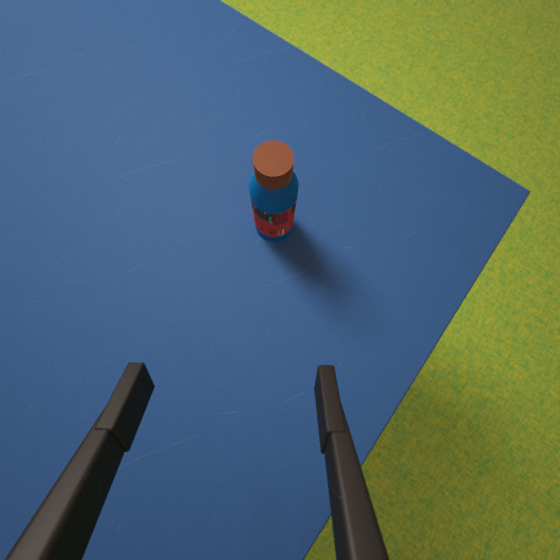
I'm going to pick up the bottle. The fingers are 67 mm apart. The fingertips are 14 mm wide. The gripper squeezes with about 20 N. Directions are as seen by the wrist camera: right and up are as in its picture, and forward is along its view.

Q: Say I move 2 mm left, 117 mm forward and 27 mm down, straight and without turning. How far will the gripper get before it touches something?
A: All the way

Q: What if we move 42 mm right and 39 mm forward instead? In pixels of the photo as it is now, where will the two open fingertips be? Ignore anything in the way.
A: (259, 350) and (382, 352)

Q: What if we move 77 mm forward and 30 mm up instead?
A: (203, 292) and (301, 294)

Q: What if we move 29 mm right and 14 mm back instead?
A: (212, 388) and (400, 390)
